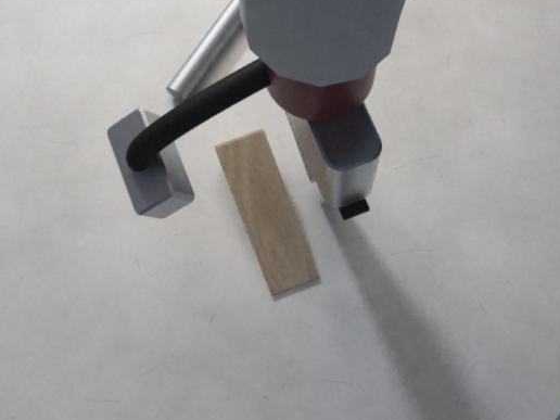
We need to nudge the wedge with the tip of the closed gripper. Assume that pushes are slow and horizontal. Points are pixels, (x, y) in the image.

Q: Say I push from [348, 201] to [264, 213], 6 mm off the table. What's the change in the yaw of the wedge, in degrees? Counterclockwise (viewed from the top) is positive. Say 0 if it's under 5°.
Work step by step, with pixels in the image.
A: In the image, it goes mostly left.
The center of mass is at [260, 196].
The push's line passes below the center of mass.
Pushing left, below the center of mass, turns it clockwise.
Answer: -15
